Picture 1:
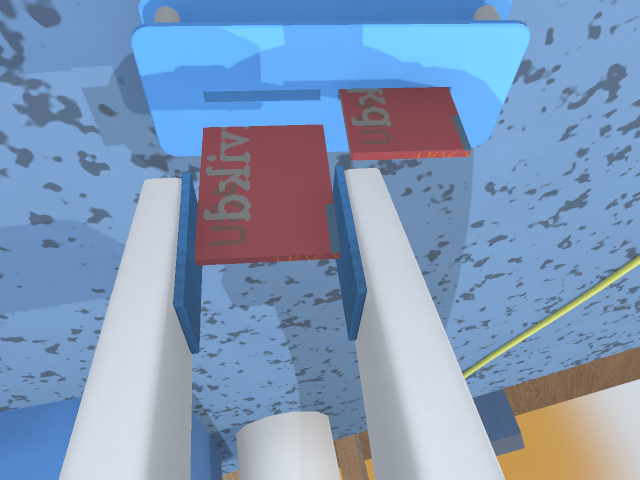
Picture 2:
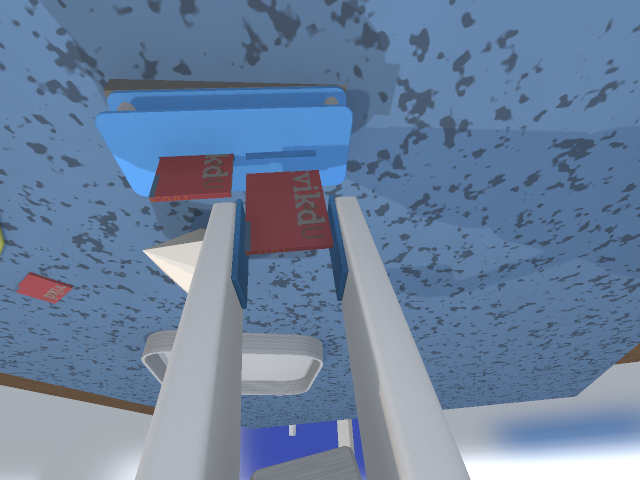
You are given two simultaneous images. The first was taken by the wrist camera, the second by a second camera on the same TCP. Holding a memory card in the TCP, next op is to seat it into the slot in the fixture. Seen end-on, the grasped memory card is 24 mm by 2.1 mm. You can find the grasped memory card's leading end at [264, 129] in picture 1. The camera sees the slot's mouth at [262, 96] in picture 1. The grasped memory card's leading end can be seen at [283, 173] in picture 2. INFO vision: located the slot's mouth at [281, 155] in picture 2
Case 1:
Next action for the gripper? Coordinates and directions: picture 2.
It's lined up and straight, so slide it straight in.
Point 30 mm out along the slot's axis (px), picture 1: [266, 202]
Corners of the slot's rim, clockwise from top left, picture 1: [203, 92], [320, 90], [319, 100], [205, 103]
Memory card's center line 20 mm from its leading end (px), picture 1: [266, 204]
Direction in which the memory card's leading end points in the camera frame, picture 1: [-0.09, -0.80, 0.59]
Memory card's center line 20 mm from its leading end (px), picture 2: [287, 217]
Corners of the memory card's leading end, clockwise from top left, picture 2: [246, 173], [318, 169], [318, 174], [247, 178]
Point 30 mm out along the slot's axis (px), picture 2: [287, 216]
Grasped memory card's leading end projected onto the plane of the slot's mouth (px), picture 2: [281, 155]
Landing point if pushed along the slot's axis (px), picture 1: [262, 96]
